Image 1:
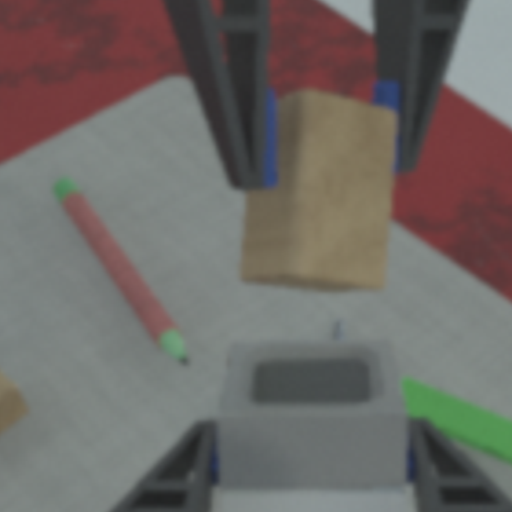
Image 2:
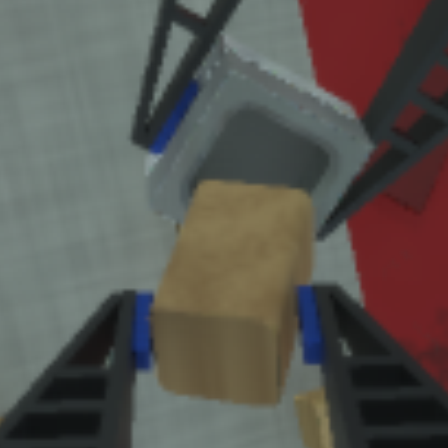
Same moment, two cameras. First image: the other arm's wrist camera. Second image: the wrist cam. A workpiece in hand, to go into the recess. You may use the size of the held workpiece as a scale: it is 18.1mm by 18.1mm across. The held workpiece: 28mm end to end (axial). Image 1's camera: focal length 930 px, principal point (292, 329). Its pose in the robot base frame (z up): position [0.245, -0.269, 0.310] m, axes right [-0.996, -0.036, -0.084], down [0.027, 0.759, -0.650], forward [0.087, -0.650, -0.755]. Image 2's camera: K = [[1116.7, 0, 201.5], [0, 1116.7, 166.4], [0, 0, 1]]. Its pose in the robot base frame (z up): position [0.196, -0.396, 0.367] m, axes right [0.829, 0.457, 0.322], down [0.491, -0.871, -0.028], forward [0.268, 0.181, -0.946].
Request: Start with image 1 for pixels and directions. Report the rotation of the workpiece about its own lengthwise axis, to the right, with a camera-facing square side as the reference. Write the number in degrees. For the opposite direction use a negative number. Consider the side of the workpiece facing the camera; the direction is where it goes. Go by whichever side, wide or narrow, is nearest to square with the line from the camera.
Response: 33.5
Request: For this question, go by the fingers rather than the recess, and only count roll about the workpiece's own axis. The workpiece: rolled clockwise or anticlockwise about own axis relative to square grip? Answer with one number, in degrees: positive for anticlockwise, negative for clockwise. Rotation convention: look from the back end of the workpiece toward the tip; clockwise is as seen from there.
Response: 1.8
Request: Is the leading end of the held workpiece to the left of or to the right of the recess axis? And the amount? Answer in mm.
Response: 0 mm
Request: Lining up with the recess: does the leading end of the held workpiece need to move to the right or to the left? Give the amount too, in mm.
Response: 0 mm
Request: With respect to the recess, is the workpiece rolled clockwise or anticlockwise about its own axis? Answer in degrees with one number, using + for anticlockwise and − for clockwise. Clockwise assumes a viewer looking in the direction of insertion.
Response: 32.8
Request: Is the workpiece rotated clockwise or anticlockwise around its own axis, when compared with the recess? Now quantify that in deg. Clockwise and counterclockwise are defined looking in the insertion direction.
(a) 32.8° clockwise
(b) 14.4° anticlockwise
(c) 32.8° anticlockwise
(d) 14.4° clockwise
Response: c
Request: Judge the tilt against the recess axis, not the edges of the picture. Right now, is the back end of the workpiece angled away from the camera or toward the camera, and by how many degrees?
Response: Away from the camera, 24.2 degrees
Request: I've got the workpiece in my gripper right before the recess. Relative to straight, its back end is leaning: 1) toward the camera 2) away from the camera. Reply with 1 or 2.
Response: 2
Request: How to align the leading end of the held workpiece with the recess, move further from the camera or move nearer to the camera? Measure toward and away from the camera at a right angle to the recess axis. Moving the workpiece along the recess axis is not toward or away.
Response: nearer
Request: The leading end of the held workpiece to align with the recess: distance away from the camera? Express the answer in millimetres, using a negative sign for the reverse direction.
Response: -3
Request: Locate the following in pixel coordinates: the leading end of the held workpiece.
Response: (311, 285)
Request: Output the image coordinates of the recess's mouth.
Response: (311, 372)
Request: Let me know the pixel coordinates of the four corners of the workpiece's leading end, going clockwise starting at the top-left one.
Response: (235, 281), (294, 277), (388, 289), (324, 292)
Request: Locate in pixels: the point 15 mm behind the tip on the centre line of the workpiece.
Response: (317, 190)
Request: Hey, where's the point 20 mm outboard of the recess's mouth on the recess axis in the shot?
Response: (309, 252)
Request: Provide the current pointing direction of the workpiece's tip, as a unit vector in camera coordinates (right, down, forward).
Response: [-0.07, 1.00, -0.04]
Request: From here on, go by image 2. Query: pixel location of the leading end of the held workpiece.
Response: (256, 227)
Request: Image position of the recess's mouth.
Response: (260, 178)
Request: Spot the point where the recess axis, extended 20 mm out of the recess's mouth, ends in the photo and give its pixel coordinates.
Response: (272, 228)
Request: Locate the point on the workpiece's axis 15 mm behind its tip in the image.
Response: (235, 295)
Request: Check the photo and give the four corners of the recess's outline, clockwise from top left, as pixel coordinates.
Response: (240, 104), (338, 158), (278, 249), (182, 199)
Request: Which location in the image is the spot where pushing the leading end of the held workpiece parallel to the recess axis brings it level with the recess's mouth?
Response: (249, 194)
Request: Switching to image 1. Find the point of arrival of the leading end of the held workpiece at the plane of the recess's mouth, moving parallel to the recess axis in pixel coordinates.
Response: (312, 364)
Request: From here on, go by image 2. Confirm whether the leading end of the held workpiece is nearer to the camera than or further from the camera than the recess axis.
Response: further
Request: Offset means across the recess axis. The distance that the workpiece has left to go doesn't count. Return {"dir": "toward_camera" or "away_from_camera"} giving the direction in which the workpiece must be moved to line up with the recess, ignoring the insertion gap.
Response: {"dir": "toward_camera"}
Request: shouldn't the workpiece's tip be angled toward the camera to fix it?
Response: no
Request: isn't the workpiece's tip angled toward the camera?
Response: yes
